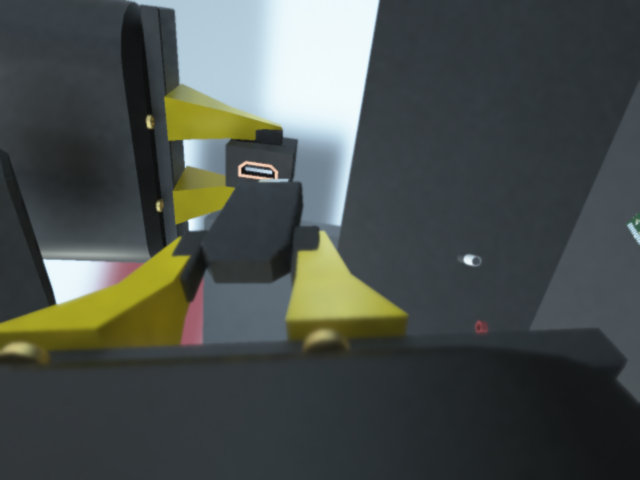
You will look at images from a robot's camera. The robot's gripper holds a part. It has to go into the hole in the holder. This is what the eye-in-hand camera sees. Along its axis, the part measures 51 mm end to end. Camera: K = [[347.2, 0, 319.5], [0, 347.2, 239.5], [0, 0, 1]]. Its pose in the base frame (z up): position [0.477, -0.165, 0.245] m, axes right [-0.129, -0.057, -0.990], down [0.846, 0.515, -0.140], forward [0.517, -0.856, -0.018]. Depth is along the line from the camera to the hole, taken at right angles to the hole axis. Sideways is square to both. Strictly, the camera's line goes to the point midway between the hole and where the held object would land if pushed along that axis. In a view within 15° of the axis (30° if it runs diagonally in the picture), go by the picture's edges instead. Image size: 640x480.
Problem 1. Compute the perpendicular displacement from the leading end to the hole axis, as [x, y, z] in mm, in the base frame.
[6.3, 0.2, 10.6]

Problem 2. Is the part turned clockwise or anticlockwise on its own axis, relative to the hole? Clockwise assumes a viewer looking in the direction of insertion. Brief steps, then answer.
Across its leading end, its midline runs from (255, 185) to (295, 184)
Matched to the hole, that would run from (254, 181) to (295, 187)
So it's rolled about 10° anticlockwise
Answer: anticlockwise

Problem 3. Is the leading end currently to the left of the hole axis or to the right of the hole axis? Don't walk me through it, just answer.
right

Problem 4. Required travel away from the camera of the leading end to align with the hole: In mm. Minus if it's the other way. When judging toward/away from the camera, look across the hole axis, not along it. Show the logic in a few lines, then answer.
Leading end at (275, 184), hole at (258, 171)
Gap along the axis ≈ 26.8 mm
Pushed straight in, it lands at (284, 160)
Its miss has a component of 21.6 px nearer to the camera
Scale that way ≈ 2.25 px/mm
Offset = 21.6 / 2.25 = 9.6 mm
Answer: 9.6

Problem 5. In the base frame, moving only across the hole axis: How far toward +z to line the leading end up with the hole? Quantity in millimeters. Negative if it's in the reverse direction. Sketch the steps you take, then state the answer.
Move to the right ≈ -7.8 mm, along [0.34, -0.02, -0.94]
Move further from the camera ≈ 9.6 mm, along [0.94, 0.01, 0.34]
z: -7.8 × -0.94 + 9.6 × 0.34 = 10.6 mm
Answer: 10.6

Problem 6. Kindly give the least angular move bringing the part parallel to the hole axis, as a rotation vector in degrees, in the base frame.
[0, 0, 0]

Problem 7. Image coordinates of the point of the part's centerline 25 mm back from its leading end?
(262, 218)

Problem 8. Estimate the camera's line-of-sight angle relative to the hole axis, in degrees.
23 degrees

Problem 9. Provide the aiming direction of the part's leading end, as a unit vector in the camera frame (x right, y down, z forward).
[0.04, -0.52, 0.86]

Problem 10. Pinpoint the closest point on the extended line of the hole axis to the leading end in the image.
(244, 197)

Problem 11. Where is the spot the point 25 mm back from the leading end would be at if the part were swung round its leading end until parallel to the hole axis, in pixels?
(262, 218)

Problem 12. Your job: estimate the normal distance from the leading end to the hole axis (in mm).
12.4 mm
